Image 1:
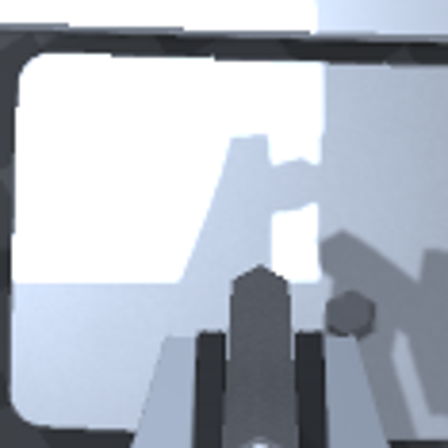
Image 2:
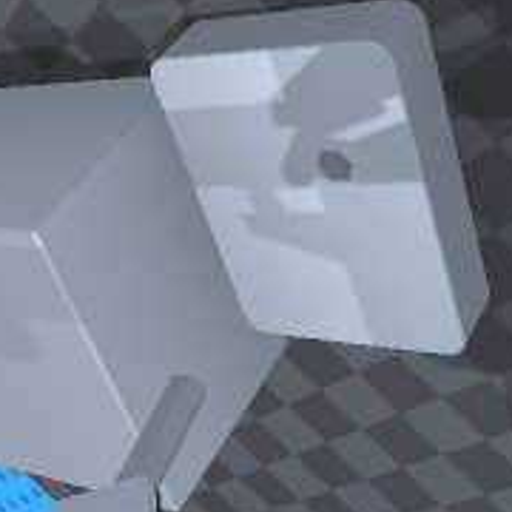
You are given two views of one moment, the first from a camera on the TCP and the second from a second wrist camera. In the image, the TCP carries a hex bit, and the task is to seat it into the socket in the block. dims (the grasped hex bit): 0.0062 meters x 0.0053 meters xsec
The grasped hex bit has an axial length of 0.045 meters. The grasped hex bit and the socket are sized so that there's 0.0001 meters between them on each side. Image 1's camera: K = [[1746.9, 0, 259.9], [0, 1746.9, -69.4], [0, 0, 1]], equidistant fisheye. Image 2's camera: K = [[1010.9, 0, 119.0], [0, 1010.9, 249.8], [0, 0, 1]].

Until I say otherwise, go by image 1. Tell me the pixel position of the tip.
(260, 295)
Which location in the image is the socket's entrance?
(350, 317)
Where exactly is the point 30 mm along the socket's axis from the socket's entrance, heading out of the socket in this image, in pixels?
(368, 364)
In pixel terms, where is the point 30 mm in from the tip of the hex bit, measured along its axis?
(260, 406)
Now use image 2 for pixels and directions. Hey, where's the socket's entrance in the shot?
(333, 167)
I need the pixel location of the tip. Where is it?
(188, 386)
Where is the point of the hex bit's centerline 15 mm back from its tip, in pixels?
(149, 461)
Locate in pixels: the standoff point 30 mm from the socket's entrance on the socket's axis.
(250, 283)
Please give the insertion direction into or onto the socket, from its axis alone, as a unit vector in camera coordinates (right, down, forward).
[0.53, -0.61, 0.59]
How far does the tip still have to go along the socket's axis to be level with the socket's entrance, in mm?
42 mm
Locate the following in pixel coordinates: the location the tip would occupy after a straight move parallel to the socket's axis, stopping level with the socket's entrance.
(306, 220)
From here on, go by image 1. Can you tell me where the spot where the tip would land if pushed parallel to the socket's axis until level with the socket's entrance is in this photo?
(257, 244)
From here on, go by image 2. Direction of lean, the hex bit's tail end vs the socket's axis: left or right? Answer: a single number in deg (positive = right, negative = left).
6.1
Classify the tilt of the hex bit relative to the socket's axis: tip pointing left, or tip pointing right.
Left
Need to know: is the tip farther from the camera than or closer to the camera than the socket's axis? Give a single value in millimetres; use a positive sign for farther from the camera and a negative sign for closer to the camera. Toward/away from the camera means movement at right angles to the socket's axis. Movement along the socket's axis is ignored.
14
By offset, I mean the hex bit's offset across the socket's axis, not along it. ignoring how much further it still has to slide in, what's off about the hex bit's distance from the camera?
it's too far
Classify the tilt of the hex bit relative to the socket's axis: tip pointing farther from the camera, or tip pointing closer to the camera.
Farther
